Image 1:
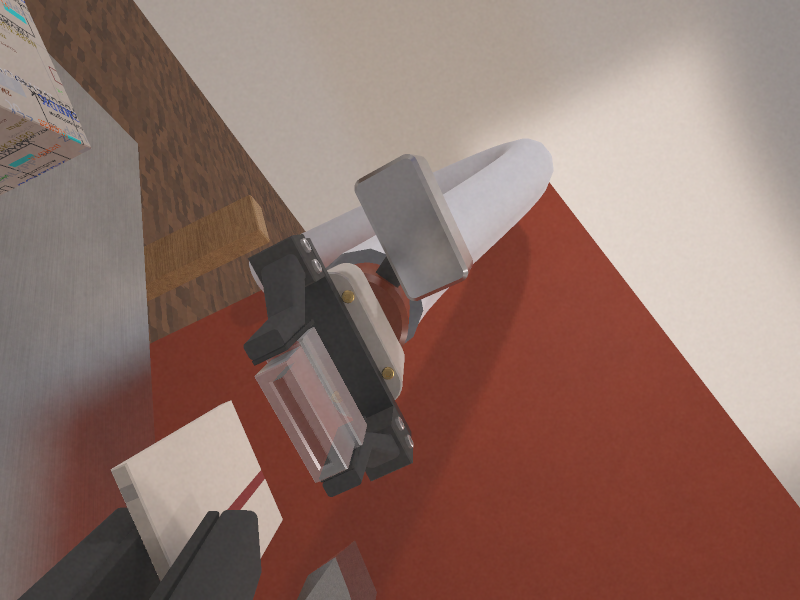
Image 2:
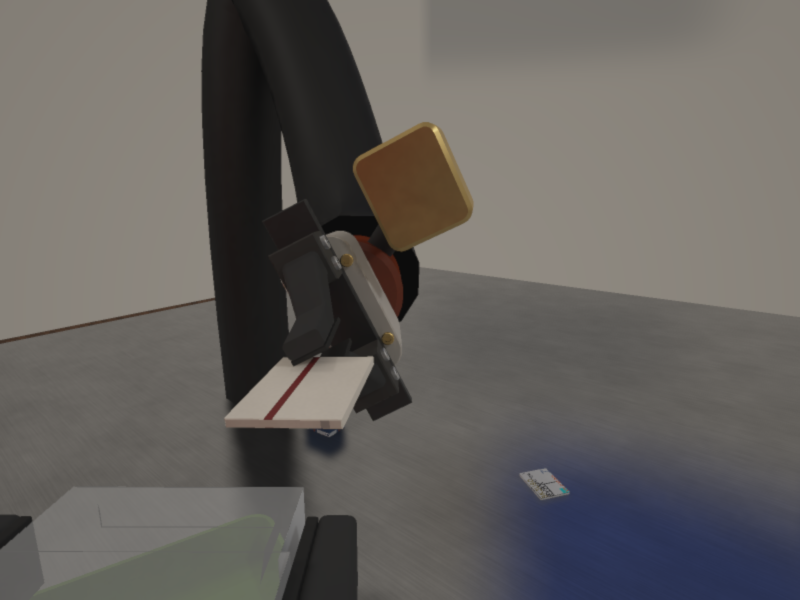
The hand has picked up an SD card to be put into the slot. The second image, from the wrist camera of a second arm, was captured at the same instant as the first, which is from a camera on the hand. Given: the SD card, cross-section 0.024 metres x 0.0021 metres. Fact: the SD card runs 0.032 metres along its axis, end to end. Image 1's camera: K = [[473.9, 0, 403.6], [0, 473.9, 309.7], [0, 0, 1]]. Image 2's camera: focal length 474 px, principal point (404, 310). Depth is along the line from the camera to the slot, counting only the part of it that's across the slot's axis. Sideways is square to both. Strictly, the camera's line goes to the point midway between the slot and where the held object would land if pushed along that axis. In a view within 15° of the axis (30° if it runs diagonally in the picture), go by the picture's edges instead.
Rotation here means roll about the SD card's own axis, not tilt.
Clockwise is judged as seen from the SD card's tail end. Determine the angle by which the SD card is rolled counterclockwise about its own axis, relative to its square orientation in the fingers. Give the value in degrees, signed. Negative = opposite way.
23
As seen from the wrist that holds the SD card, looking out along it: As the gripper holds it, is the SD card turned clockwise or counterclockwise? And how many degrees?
counterclockwise, 23°
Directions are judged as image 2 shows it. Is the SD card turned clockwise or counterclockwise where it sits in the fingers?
clockwise
